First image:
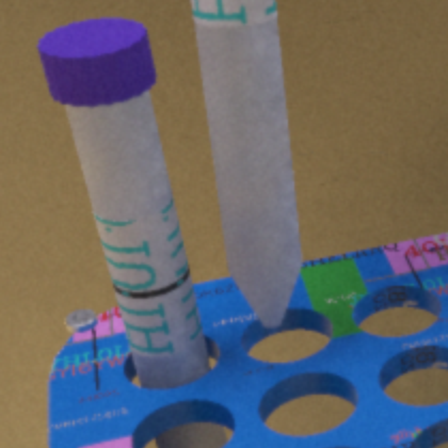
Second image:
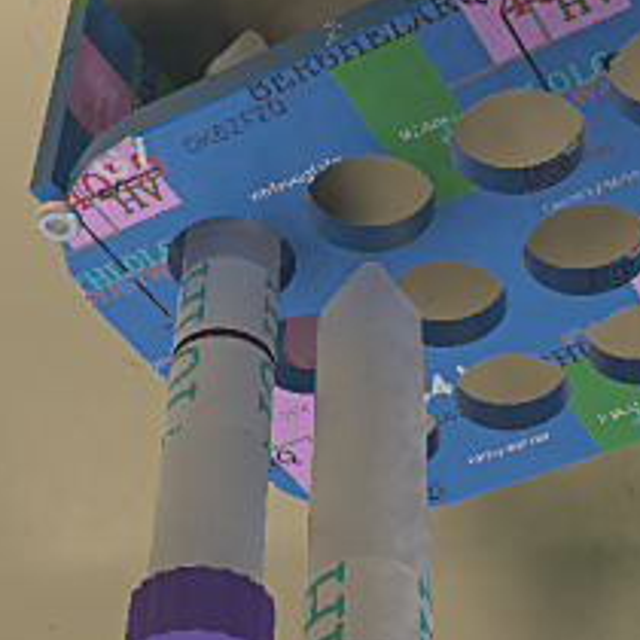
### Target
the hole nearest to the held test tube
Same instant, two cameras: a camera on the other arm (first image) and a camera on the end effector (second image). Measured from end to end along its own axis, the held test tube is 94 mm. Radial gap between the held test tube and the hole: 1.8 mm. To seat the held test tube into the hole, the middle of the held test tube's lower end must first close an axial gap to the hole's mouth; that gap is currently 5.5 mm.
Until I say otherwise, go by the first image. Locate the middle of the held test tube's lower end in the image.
[272, 323]
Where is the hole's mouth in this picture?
[287, 334]
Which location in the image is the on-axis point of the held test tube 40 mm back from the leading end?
[241, 63]
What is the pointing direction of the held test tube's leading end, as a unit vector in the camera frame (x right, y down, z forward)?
[0.01, 0.90, 0.44]
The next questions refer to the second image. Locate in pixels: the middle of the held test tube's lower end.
[370, 271]
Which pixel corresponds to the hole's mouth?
[370, 205]
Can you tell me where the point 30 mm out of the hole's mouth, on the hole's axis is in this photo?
[371, 418]
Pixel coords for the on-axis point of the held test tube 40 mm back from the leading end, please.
[368, 544]
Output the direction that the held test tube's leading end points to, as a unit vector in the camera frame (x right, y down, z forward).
[0.01, -0.62, 0.79]
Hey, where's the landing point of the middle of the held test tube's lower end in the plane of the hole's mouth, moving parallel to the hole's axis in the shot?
[370, 236]
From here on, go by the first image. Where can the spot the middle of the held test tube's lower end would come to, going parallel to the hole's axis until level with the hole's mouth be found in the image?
[277, 352]
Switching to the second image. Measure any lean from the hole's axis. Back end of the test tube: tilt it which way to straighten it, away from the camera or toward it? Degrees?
Away from the camera, 8°
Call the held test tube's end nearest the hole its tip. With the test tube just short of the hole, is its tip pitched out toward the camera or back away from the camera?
Back away from the camera
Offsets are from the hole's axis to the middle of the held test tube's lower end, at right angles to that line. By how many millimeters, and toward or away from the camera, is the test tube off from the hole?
4.6 mm away from the camera.
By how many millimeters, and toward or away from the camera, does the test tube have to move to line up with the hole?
4.6 mm toward the camera.
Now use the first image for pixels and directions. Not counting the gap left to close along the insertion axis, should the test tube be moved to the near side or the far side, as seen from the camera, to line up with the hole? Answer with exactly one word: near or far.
far
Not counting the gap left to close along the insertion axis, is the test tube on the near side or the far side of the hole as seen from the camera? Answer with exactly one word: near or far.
near
